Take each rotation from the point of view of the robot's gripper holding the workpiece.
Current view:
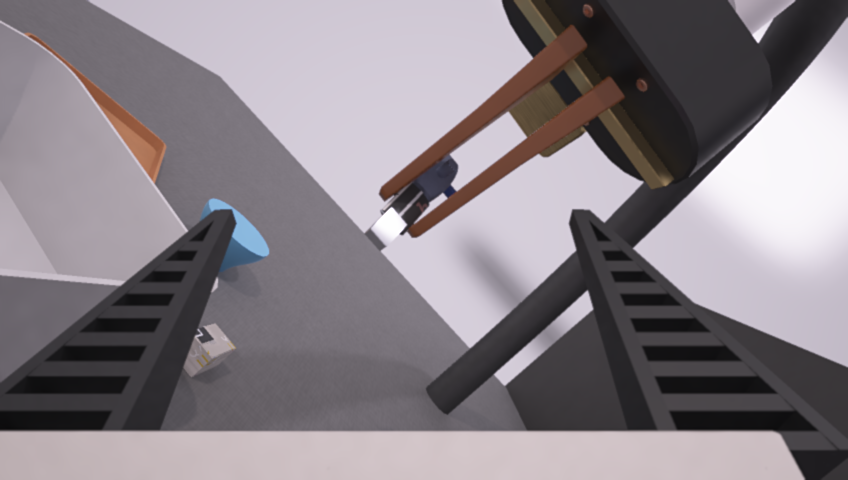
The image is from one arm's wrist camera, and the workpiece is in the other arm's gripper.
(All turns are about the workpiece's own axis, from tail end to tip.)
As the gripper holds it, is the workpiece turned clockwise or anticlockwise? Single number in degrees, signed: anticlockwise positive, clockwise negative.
2
